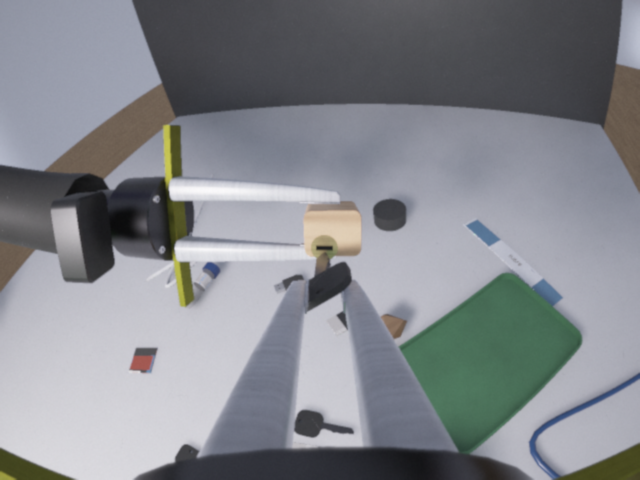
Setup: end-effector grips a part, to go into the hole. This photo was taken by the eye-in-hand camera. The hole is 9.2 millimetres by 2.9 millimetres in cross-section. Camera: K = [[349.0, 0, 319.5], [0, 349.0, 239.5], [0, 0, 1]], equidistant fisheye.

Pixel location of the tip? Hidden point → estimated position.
(324, 254)
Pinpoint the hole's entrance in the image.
(324, 247)
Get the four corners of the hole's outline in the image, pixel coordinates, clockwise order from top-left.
(315, 245), (332, 245), (332, 250), (315, 250)
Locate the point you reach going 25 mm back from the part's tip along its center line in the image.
(323, 270)
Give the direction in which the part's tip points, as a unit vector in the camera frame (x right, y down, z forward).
[0.03, -0.26, 0.96]
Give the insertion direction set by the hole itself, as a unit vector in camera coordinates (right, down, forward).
[0.01, -0.26, 0.96]
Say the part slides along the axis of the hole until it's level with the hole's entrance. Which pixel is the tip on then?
(324, 253)
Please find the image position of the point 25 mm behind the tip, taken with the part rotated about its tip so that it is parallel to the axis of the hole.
(324, 270)
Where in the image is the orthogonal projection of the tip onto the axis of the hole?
(324, 249)
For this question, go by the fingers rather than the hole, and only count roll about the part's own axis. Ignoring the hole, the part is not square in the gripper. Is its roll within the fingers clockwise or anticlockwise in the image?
Anticlockwise
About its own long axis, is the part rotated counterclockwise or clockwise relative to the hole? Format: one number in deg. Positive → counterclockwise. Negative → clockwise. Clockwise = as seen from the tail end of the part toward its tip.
31
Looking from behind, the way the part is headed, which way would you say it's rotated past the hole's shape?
Counterclockwise.
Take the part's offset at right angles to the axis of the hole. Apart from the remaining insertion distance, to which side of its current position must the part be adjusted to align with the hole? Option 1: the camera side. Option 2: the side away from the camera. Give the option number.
1
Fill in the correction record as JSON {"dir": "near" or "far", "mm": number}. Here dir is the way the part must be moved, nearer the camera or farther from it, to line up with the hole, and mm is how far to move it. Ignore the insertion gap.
{"dir": "near", "mm": 3}
